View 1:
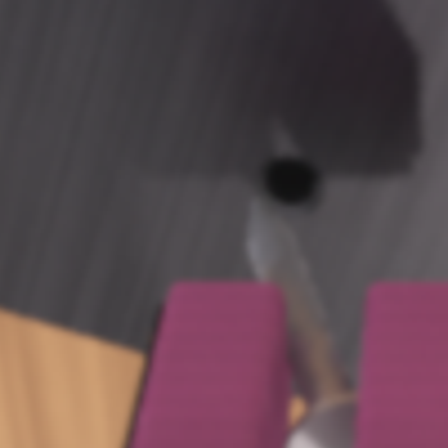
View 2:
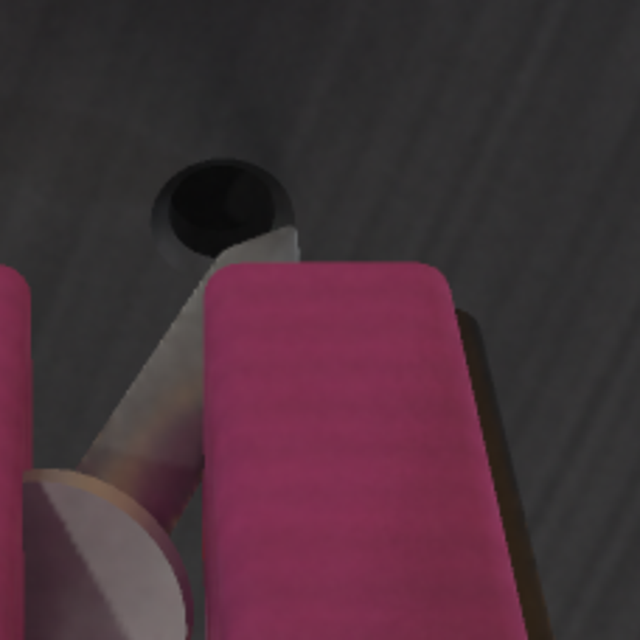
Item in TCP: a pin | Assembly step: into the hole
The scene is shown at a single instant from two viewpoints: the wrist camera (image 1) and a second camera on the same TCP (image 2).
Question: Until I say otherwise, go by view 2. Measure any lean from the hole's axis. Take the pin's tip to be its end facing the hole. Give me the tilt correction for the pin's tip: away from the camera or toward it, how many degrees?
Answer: Toward the camera, 10°
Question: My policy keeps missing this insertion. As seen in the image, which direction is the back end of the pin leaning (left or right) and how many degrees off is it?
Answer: Left, 17 degrees
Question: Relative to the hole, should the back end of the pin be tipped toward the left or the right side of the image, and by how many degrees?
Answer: Toward the right side, 17 degrees
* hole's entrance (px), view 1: (289, 187)
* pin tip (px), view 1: (255, 200)
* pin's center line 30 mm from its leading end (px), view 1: (330, 403)
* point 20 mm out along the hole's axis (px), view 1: (270, 295)
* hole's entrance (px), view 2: (222, 221)
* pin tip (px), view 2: (290, 232)
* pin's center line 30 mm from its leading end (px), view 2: (101, 536)
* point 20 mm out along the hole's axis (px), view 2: (239, 473)
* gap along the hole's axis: 1.8 mm
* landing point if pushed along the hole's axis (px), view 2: (288, 212)
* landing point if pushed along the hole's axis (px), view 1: (257, 192)
